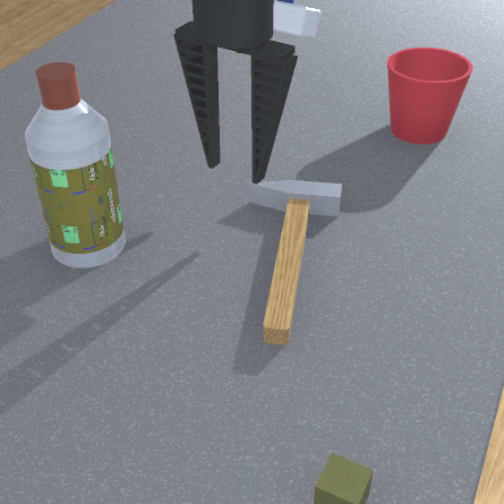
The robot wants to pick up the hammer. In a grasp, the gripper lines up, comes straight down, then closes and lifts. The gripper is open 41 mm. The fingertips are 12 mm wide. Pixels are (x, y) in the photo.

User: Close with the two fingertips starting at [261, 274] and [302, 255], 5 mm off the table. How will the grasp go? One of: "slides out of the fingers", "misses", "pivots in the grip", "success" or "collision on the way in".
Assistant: collision on the way in
